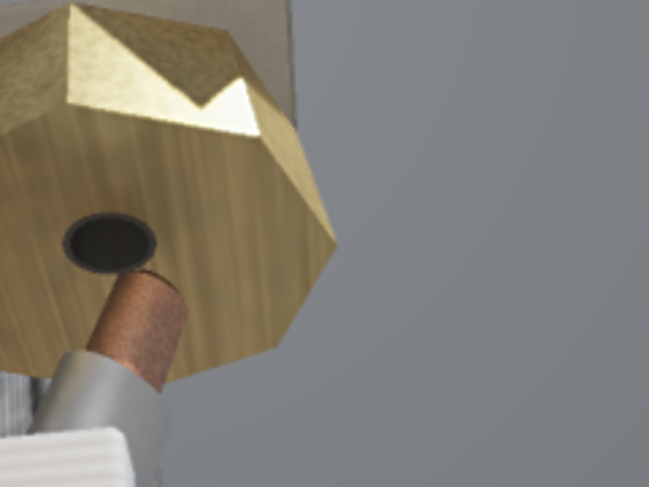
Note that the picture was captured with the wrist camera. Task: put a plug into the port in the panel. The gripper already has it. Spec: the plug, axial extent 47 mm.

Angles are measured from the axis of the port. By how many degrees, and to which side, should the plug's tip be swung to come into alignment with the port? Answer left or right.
25.4 degrees, left
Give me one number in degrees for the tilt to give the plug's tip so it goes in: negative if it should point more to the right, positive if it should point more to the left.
+25.4°
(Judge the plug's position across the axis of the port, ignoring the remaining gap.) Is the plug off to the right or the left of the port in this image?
The right
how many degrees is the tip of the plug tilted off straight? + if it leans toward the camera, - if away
+2.7°
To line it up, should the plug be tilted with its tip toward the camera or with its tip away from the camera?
Tilt it 2.7° with its tip away from the camera.
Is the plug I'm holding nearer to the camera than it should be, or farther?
It's farther than it should be.
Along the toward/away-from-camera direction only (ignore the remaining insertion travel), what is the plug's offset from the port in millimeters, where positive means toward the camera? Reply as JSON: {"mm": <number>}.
{"mm": -4.0}
